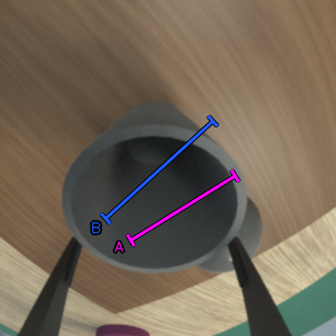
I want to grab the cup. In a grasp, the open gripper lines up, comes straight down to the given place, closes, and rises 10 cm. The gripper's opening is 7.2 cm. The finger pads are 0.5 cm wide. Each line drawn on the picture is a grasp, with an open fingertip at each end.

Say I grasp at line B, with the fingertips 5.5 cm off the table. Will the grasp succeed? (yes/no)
yes
